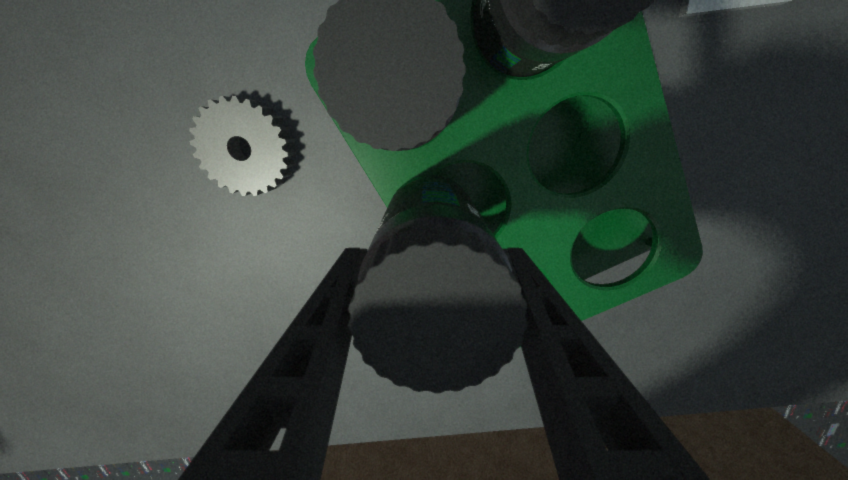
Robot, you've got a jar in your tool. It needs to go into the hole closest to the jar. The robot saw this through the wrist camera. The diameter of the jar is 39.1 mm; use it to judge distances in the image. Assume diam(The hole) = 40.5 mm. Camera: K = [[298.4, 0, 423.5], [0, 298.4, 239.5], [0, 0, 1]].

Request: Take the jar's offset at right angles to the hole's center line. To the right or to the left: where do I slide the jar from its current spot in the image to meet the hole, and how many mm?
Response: To the right, 15.5 mm
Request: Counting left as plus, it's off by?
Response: 15.5 mm
